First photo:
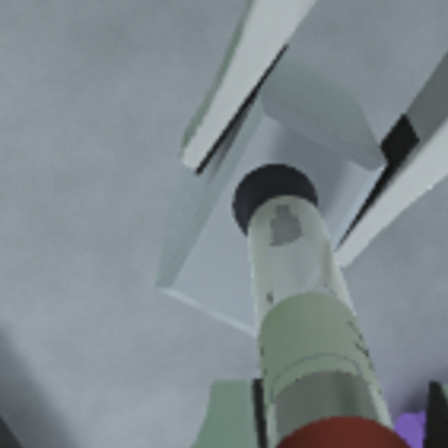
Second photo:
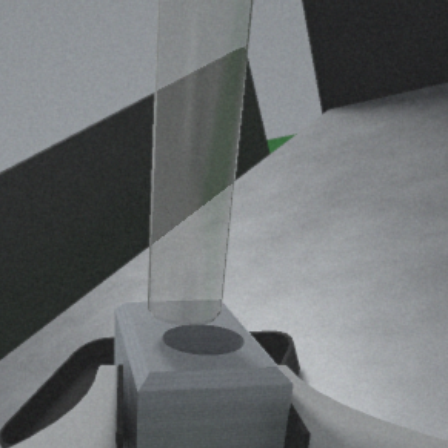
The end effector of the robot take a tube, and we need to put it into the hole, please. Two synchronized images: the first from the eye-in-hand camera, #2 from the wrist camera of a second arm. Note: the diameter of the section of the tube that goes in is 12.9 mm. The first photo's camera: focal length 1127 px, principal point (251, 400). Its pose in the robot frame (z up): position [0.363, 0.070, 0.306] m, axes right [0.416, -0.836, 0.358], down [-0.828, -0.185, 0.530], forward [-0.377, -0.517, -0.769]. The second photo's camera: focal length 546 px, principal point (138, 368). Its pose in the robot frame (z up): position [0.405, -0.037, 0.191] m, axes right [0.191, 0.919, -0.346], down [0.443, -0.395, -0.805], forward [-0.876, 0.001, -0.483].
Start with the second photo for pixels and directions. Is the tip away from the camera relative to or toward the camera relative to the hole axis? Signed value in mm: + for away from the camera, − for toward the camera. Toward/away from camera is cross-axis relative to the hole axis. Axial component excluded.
+1
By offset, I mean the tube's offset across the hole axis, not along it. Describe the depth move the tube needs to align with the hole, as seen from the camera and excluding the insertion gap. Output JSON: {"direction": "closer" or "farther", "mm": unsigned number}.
{"direction": "closer", "mm": 1}
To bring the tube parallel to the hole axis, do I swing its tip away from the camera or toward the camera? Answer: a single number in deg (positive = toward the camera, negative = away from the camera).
+2
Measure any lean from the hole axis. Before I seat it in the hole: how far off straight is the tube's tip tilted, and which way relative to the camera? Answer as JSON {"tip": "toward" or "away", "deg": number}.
{"tip": "away", "deg": 2}
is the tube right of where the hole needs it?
no
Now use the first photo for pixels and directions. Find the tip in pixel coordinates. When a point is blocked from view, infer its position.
(286, 232)
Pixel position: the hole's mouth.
(275, 205)
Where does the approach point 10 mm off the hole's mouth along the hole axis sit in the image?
(277, 223)
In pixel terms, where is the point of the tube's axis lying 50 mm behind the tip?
(309, 340)
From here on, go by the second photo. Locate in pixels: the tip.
(184, 312)
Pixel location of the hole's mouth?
(203, 338)
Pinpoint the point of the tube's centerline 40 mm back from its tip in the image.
(202, 47)
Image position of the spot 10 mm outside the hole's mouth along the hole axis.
(206, 283)
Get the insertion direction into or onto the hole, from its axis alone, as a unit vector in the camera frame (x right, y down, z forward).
[-0.01, 0.91, 0.42]
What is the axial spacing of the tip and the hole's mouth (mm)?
4 mm
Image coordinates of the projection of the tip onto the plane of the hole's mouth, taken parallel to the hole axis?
(182, 335)
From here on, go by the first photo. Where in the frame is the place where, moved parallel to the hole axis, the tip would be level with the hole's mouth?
(285, 224)
